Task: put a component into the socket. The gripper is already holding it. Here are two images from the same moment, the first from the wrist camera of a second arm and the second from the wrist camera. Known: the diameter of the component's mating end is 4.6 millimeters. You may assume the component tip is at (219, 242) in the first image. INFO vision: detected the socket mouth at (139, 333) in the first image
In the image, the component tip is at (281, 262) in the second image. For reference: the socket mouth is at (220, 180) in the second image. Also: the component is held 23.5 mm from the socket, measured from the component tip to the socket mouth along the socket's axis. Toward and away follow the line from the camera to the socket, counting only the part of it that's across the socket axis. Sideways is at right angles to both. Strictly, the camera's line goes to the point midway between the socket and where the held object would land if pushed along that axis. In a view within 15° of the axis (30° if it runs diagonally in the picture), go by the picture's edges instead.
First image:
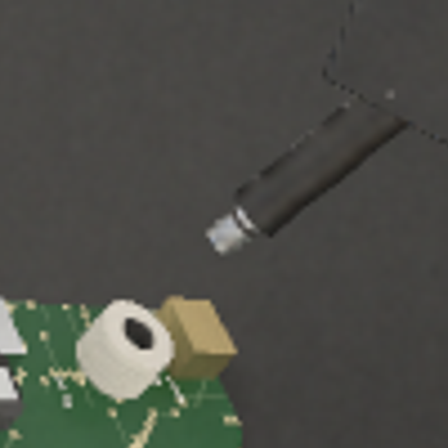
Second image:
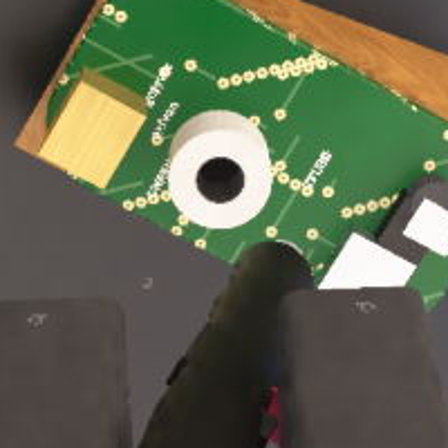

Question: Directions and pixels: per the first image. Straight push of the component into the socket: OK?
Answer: No. Swing the component's rear end 8.6° left and 10.4° toward the camera, pivoting on its tip. Move the component 5.4 mm away from the camera. Then push it straight in.
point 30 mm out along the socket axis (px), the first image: (261, 196)
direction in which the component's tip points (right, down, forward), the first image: [-0.72, 0.62, 0.31]
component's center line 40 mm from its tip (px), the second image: (212, 414)
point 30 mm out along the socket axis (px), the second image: (229, 293)
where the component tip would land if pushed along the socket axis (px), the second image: (267, 177)
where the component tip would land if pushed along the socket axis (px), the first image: (123, 349)
